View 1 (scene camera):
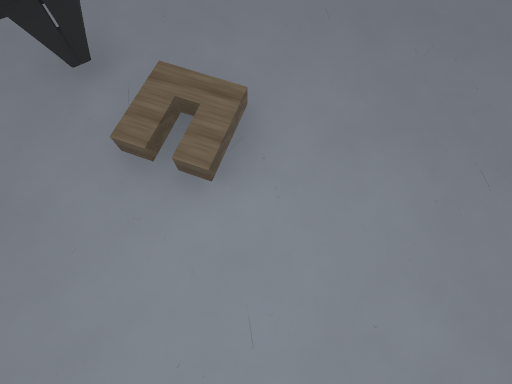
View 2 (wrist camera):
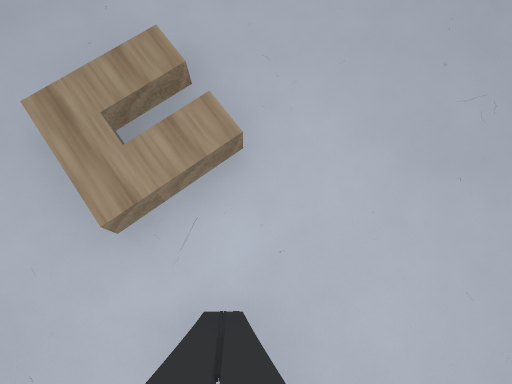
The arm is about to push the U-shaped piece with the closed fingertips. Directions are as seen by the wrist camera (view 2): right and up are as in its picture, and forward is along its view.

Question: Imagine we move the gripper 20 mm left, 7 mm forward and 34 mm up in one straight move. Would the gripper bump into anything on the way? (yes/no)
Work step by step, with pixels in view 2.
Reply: Path of the gripper's tip: (223, 314) to (180, 231)
Height above the table: 14 mm to 16 mm
Nothing is in the way.
Answer: no
